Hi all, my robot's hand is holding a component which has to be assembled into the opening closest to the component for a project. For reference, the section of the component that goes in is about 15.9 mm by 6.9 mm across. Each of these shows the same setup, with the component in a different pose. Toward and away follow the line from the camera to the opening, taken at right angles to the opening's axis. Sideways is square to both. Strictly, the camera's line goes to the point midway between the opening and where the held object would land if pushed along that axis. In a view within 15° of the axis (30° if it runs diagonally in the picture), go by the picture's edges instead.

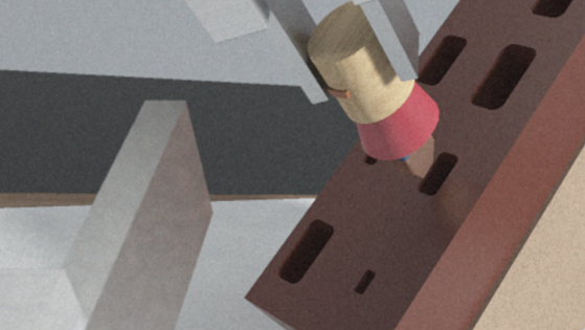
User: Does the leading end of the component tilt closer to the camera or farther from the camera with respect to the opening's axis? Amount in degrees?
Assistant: 1° closer
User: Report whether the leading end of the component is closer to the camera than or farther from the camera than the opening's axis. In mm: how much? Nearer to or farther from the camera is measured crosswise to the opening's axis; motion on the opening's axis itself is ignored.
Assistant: 1.6 mm closer
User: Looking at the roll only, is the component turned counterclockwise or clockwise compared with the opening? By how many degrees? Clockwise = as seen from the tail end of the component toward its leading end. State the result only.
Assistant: 8° counterclockwise
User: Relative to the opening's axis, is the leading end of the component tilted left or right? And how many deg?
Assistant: 5° left
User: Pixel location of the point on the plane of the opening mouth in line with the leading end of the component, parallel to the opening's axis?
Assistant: (433, 181)
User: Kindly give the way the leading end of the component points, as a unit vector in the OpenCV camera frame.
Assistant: [0.32, 0.62, 0.71]

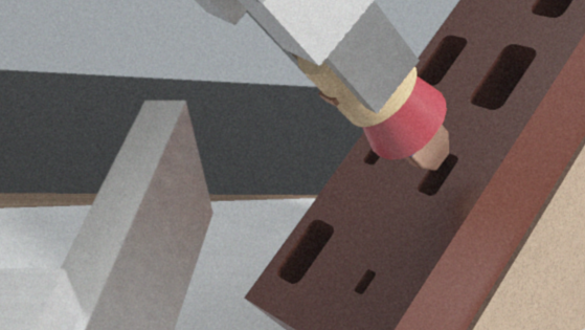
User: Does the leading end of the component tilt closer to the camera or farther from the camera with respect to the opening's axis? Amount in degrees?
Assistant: 0°
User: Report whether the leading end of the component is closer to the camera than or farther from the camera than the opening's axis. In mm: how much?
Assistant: 5.9 mm closer
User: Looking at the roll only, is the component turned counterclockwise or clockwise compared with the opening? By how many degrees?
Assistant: 7° clockwise
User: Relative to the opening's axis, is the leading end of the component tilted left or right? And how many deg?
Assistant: 3° right
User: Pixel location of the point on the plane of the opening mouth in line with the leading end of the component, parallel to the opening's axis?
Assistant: (452, 178)
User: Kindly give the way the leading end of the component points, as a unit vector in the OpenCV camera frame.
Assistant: [0.42, 0.53, 0.73]

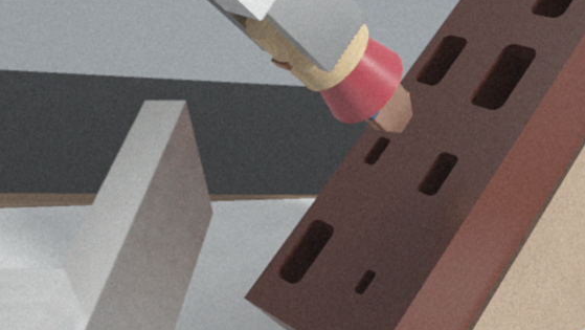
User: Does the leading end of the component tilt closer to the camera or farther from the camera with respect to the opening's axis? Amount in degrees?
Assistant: 0°
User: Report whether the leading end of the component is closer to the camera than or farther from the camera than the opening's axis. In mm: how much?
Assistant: 6.4 mm farther
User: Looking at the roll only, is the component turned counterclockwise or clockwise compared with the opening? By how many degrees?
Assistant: 2° clockwise
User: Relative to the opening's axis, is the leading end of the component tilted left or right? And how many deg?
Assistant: 7° right
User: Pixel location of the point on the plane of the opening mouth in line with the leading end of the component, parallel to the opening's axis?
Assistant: (431, 161)
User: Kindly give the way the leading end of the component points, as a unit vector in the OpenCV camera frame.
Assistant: [0.47, 0.49, 0.73]

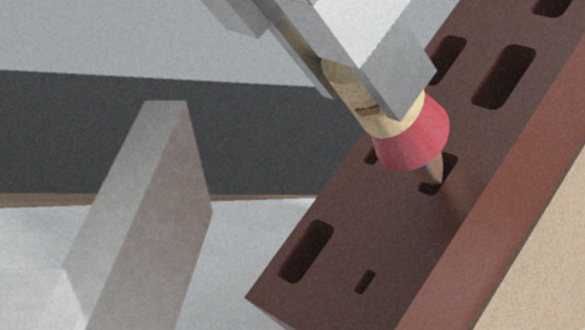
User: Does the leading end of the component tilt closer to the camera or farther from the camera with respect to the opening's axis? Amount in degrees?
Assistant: 1° farther
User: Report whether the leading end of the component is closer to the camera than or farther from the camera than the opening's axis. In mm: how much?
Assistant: 1.8 mm closer
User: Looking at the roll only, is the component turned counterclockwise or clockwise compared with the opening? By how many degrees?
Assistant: 31° counterclockwise
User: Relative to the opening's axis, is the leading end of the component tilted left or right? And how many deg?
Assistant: 2° left
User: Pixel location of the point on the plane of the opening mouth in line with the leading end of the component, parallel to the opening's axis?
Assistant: (439, 177)
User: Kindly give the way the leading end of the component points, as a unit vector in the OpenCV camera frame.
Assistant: [0.34, 0.57, 0.74]

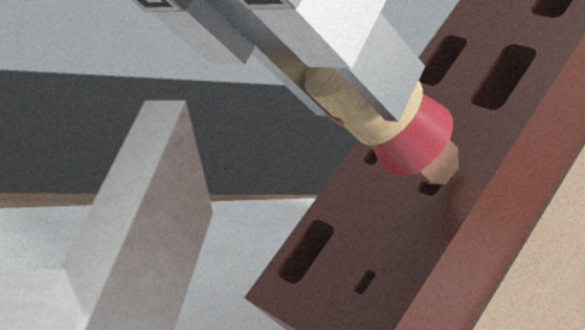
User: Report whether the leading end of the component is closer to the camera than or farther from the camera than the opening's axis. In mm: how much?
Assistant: 6.3 mm closer
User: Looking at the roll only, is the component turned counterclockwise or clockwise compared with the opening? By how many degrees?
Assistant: 11° clockwise
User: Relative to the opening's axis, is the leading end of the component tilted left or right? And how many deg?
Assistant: 5° right
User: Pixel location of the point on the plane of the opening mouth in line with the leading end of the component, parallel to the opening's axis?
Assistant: (452, 179)
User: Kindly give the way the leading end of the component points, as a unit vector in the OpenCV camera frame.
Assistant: [0.47, 0.52, 0.72]

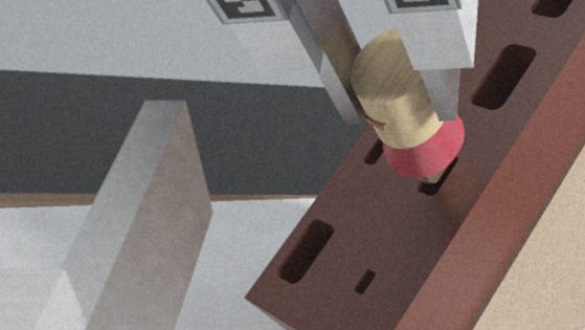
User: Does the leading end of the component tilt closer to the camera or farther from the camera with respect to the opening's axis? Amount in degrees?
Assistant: 13° farther
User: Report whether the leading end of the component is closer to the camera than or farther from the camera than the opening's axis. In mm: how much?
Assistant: 0.4 mm closer
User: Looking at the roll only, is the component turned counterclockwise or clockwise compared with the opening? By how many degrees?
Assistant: 0°
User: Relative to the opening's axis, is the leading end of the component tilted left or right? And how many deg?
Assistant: 6° left
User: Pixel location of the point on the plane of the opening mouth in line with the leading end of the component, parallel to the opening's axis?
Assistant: (438, 174)
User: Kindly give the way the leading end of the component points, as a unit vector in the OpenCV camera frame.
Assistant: [0.18, 0.49, 0.85]
